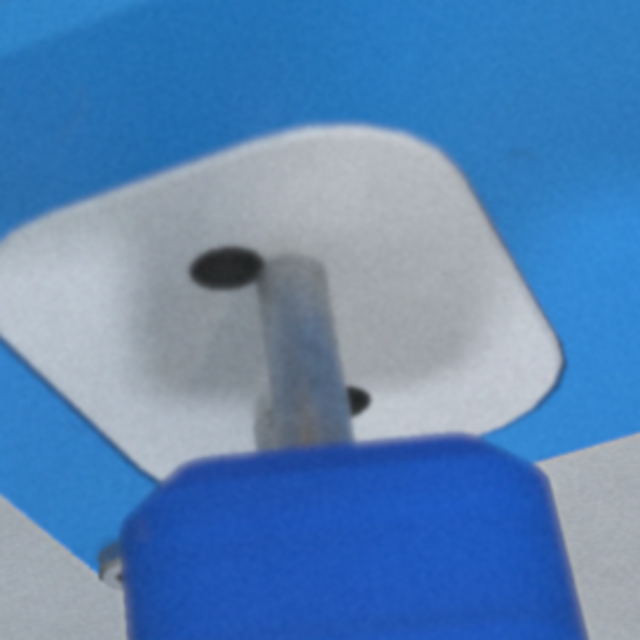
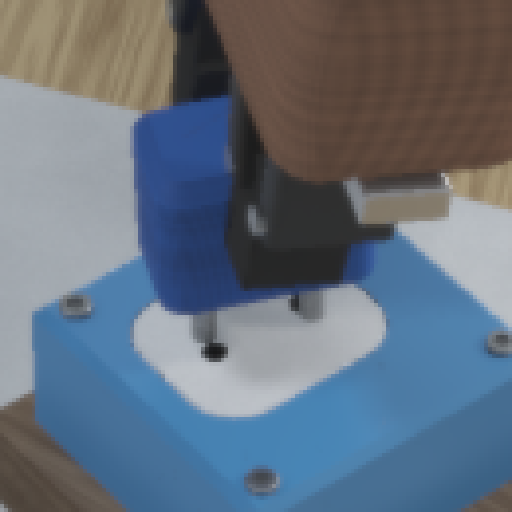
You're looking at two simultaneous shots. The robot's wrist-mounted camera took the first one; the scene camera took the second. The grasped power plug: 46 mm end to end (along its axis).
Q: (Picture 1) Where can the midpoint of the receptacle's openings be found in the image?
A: (285, 340)
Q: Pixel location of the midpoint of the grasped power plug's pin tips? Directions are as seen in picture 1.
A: (286, 348)
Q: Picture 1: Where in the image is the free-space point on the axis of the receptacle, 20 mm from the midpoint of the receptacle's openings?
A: (323, 627)
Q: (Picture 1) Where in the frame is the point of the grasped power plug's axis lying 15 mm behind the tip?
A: (317, 561)
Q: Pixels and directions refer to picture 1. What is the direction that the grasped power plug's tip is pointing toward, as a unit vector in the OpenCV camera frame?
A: [-0.11, -0.77, 0.63]
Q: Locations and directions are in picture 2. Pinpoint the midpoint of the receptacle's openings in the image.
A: (259, 327)
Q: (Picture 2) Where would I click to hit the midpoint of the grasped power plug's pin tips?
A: (258, 325)
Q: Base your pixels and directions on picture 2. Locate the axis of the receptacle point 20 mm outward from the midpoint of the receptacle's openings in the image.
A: (260, 243)
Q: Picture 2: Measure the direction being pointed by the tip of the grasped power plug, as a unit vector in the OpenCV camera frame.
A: [-0.02, 0.63, 0.77]
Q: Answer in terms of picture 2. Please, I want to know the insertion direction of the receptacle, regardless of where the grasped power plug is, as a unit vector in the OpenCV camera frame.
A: [-0.05, 0.65, 0.76]
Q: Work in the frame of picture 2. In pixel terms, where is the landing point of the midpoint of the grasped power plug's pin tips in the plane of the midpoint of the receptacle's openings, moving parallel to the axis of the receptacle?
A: (258, 327)
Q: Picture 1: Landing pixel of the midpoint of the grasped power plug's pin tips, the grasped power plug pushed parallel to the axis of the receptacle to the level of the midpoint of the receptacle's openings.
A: (285, 341)
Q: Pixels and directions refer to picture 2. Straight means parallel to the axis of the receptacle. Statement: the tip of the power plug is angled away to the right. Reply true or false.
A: true
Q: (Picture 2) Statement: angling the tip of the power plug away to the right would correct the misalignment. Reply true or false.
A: false
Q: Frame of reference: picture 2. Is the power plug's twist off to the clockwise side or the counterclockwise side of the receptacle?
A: clockwise
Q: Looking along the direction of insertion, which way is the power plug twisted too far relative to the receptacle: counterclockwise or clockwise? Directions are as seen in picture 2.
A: clockwise
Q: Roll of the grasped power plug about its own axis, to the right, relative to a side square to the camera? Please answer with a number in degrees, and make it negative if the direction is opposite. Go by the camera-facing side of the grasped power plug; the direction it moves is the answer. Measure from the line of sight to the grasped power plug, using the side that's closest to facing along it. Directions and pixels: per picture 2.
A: 13
